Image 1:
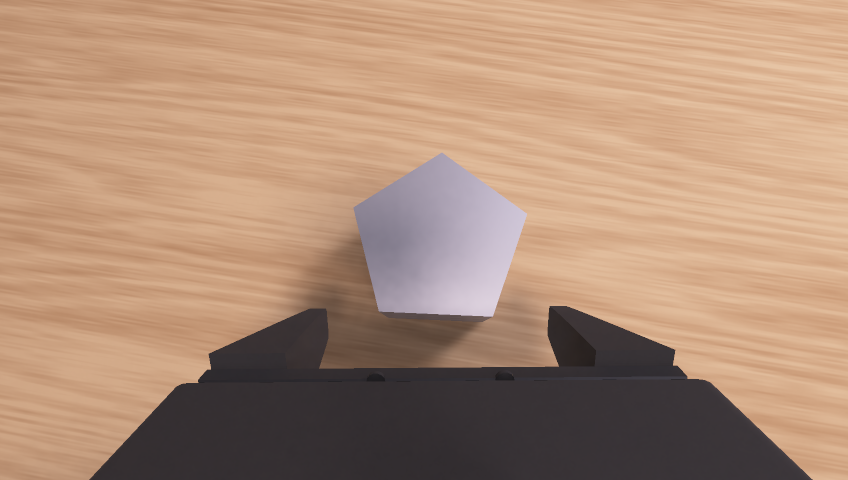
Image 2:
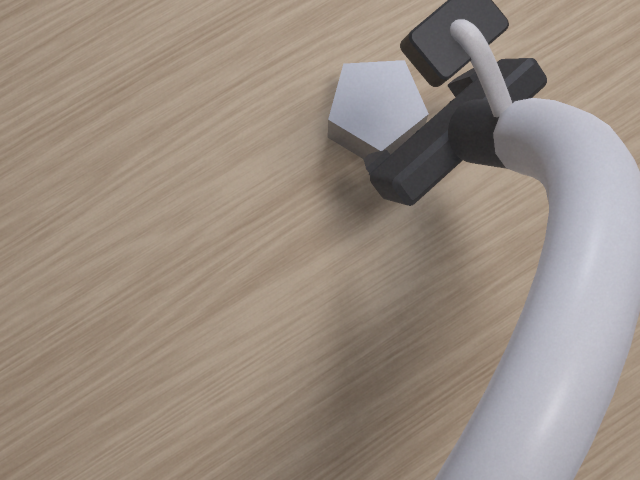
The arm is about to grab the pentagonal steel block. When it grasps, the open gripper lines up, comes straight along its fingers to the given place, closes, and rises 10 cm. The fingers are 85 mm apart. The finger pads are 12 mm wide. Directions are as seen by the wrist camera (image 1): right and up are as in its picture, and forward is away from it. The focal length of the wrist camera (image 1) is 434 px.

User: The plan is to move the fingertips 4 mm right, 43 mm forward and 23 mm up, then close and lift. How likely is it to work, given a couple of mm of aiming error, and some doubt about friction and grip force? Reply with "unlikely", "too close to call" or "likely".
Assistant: too close to call
